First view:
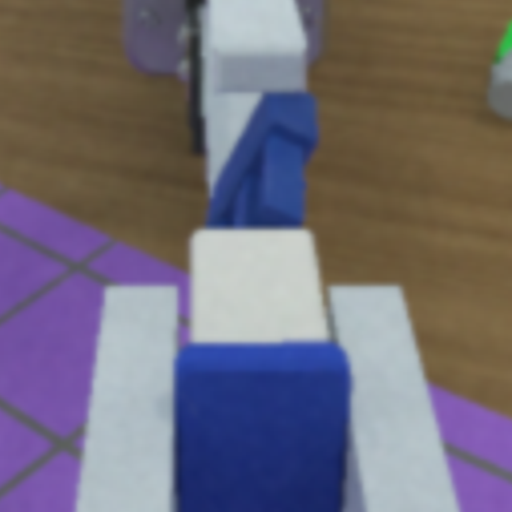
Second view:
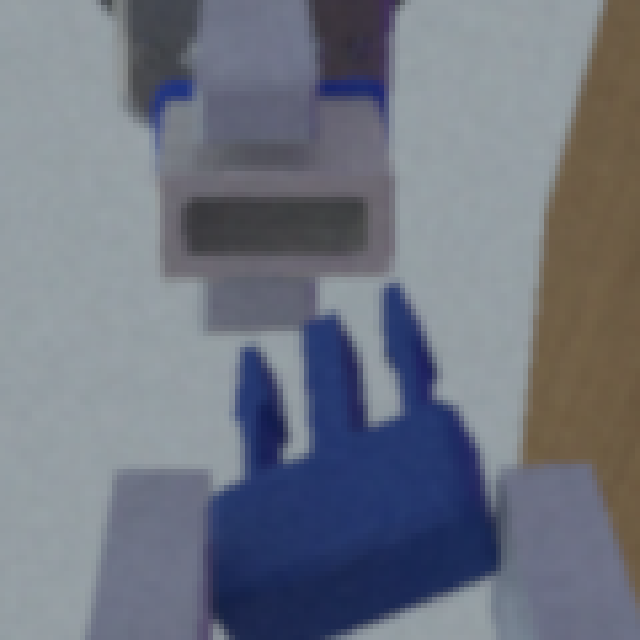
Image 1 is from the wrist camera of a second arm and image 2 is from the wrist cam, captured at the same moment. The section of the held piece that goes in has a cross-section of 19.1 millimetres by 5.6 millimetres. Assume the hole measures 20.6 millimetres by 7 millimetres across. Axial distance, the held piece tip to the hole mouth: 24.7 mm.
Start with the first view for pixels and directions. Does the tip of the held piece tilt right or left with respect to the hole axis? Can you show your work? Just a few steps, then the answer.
Tip at (254, 265)
30 mm back along its center line: (261, 171)
If it were straight, that would be at (247, 170)
The difference has a component of 14.1 px right
At about 6.63 px/mm, that's 14.1 / 6.63 = 2.1 mm
Its back end leans asin(2.1 / 30) = 4° that way, so its tip points left
Answer: Left

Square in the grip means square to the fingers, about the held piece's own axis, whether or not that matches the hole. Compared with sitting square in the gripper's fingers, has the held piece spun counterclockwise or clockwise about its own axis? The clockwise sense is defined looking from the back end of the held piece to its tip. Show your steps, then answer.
Across its tip, its midline runs from (235, 257) to (273, 274)
Square in the fingers, that would run from (233, 265) to (276, 266)
So it's rolled about 25° counterclockwise
Answer: Counterclockwise

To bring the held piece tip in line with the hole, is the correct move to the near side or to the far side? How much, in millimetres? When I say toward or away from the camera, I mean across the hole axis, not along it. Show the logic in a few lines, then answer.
The first view: tip at (254, 265), hole at (250, 333)
The second view: tip at (330, 337), hole at (275, 226)
Let g be the gap along the axis, d the offset away from the first view's camera, and s the offset to the right in the first view
s ≈ 1.0 mm
In the first view it looks 8.8 mm out along the axis: 0.53 g - 0.85 d + 0.01 s = 8.8
In the second view it looks 4.8 mm across the axis (right is positive): 0.99 d - 0.11 s = 4.8
Solving: g = 24.5 mm, d = 5.0 mm
Answer: 5.0 mm to the near side

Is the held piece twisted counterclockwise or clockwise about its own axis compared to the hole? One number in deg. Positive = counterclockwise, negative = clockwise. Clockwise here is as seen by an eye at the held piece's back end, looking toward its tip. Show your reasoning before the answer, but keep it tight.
Across its tip, its midline runs from (235, 257) to (273, 274)
Matched to the hole, that would run from (233, 265) to (276, 266)
So it's rolled about 26° counterclockwise
Answer: 26

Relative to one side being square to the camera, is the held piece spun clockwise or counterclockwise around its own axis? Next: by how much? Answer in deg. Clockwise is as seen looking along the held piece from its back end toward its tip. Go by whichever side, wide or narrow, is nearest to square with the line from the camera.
23° counterclockwise
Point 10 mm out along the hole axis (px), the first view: (248, 289)
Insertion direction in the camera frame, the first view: [0.00, 0.34, -0.94]
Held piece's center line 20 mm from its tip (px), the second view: (342, 453)
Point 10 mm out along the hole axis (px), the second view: (277, 263)
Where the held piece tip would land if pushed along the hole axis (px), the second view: (319, 237)
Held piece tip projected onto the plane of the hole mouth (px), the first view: (262, 369)

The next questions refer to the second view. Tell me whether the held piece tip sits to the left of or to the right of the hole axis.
Right

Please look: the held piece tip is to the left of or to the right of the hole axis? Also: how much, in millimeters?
4.8 mm right
